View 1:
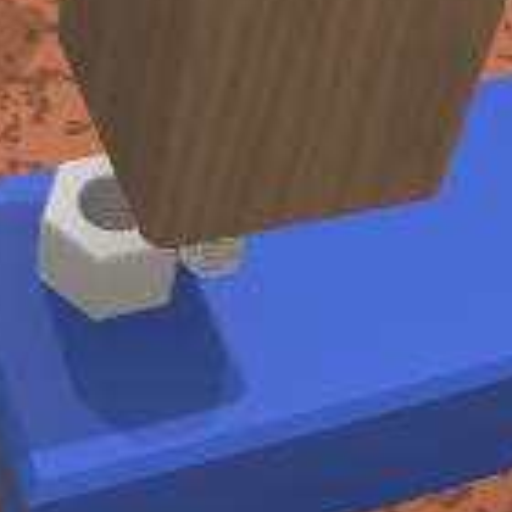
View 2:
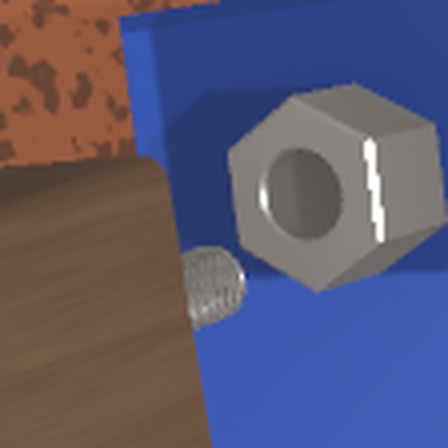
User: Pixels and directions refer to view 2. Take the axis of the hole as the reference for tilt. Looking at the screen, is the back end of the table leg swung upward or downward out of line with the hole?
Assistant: downward

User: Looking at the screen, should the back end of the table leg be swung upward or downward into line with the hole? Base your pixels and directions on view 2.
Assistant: upward

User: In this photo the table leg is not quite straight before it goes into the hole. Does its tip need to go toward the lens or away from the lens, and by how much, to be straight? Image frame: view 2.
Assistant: Away from the lens, 2°

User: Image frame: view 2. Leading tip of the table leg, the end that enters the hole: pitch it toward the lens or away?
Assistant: Away

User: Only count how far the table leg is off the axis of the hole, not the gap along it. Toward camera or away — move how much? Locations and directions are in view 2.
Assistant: 9.6 mm toward the camera.

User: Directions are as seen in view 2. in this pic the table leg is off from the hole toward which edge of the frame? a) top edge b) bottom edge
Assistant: b

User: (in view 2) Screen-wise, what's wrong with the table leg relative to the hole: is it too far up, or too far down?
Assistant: It's too far down on the screen.

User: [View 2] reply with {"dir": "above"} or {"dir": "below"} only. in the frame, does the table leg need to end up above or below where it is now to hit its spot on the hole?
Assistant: {"dir": "above"}
